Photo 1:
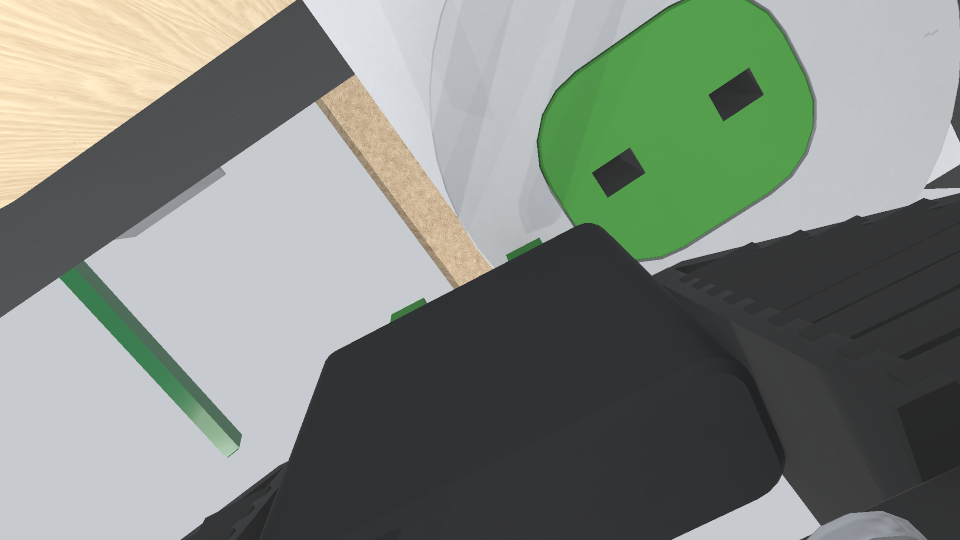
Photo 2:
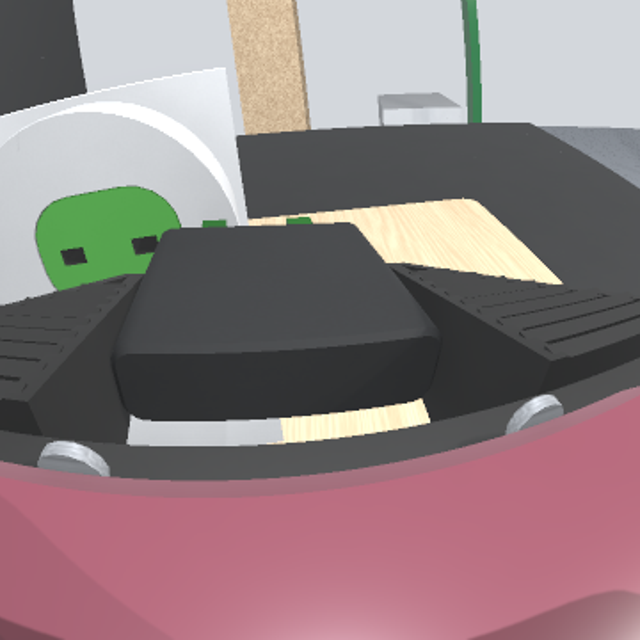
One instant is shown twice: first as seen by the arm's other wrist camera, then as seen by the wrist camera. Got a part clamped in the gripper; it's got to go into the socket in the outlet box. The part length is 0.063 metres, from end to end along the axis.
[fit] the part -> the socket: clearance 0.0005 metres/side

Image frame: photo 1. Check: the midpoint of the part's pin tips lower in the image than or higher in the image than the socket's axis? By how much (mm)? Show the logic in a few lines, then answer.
Tip at (470,285), socket at (676,134)
Gap along the axis ≈ 2.1 mm
Pushed straight in, it lands at (470,281)
Its miss has a component of 146.5 px toward the bottom of the picture
Scale that way ≈ 5.86 px/mm
Offset = 146.5 / 5.86 = 25.0 mm
So: 25.0 mm lower

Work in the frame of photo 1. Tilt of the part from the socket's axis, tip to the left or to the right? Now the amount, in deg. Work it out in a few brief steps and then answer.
Tip at (470,285)
50 mm back along its center line: (496,453)
If it were straight, that would be at (462,444)
The difference has a component of 34.0 px to the right
At about 10.37 px/mm, that's 34.0 / 10.37 = 3.3 mm
Its rear end leans asin(3.3 / 50) = 4° that way, so its tip points to the left
So: 4° left

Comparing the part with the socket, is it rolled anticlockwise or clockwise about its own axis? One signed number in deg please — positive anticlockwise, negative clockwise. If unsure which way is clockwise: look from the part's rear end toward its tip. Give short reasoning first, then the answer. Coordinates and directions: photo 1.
Across its tip, its midline runs from (397,322) to (544,246)
Matched to the socket, that would run from (403,330) to (539,238)
So it's rolled about 7° clockwise
So: -7

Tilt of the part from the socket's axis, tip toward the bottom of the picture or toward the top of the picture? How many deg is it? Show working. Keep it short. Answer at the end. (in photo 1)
Tip at (470,285)
50 mm back along its center line: (496,453)
If it were straight, that would be at (462,444)
The difference has a component of 9.9 px toward the bottom of the picture
At about 9.1 px/mm, that's 9.9 / 9.1 = 1.1 mm
Its rear end leans asin(1.1 / 50) = 1° that way, so its tip points toward the top of the picture
So: 1° up
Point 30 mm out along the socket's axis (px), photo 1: (750,155)
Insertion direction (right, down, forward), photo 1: [-0.01, -0.29, 0.96]
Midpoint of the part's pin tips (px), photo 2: (256,225)
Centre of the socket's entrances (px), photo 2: (108,251)
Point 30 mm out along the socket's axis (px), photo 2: (80,311)
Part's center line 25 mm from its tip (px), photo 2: (263,265)
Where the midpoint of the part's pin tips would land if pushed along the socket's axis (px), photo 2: (255,222)

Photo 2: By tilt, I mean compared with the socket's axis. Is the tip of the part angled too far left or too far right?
Too far right
